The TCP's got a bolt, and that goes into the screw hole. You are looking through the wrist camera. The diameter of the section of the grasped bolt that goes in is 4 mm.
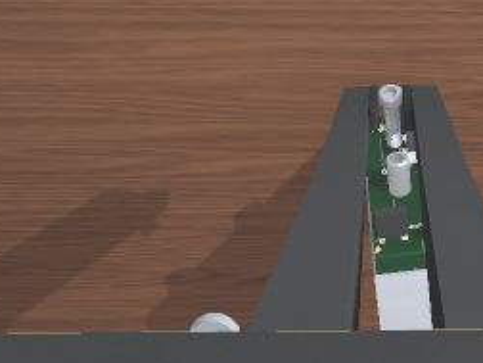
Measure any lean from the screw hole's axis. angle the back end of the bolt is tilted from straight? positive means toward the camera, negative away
+13°
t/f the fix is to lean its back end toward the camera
false
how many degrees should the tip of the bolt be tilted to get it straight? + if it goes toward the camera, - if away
+13°
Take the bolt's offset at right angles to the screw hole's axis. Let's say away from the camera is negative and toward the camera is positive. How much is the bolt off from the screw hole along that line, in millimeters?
+25.3 mm
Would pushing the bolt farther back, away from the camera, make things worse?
No
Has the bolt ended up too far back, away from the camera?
No
